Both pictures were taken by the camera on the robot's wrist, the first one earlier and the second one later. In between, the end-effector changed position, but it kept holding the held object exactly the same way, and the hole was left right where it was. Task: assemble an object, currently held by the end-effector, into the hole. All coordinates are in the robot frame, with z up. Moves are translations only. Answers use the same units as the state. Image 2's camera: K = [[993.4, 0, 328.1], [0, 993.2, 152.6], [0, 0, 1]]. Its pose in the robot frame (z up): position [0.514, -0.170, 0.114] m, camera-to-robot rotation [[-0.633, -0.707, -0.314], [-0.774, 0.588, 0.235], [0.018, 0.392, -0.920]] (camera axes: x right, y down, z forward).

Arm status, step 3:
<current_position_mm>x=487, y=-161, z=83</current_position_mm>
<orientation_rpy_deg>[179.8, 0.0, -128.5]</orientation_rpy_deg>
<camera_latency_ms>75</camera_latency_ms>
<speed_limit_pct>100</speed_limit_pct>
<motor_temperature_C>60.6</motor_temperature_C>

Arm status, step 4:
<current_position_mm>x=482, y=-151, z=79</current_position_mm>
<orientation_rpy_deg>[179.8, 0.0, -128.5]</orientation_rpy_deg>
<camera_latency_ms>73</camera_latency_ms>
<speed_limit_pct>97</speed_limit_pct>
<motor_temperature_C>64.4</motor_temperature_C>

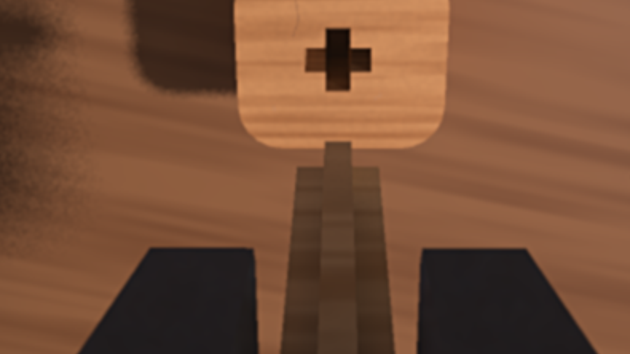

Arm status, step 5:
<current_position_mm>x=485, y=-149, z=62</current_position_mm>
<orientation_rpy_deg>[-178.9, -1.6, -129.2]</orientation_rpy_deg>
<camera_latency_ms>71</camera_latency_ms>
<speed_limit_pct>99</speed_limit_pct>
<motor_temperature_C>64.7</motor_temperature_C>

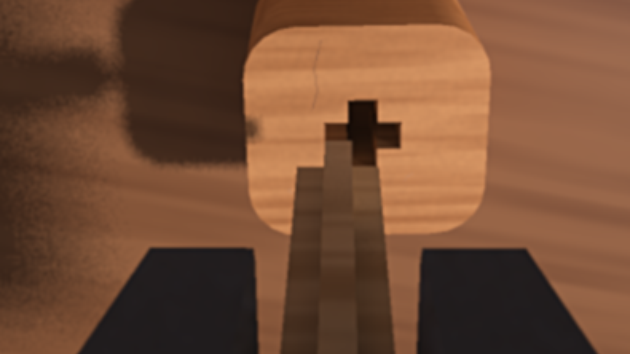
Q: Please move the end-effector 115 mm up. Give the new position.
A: x=485, y=-149, z=177
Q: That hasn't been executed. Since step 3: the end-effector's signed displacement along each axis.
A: x=-2, y=12, z=-21
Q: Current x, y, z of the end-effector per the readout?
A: x=485, y=-149, z=62
